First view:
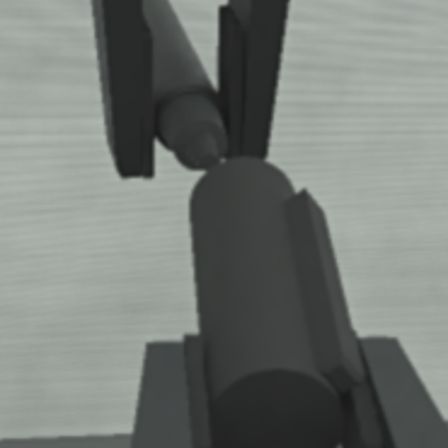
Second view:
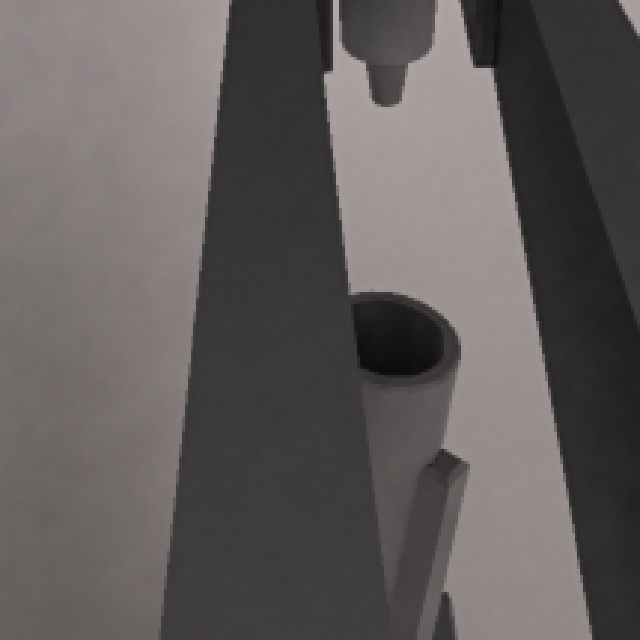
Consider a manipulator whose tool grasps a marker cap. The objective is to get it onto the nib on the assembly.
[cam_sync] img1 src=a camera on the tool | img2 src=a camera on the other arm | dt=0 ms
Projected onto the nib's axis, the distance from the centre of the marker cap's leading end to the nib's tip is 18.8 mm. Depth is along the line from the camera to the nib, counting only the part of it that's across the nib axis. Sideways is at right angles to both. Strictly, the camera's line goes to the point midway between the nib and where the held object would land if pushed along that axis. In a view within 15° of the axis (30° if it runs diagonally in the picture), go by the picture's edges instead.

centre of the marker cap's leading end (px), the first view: (242,205)
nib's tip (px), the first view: (208,162)
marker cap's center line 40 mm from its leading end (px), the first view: (273,418)
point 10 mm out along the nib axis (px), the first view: (225,199)
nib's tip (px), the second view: (386,98)
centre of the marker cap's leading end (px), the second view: (388,337)
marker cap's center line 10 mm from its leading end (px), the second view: (369,438)
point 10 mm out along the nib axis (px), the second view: (385,212)
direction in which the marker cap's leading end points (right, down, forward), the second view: [0.09, -0.86, -0.50]
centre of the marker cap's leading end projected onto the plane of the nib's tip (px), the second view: (391,126)
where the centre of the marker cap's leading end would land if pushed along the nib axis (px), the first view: (208,134)
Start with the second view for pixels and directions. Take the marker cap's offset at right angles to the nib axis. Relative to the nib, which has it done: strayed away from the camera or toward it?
toward
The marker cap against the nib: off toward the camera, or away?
toward the camera
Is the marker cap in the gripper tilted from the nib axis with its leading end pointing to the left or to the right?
right
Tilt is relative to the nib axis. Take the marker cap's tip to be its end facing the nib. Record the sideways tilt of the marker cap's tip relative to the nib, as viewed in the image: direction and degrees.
Right, 8°
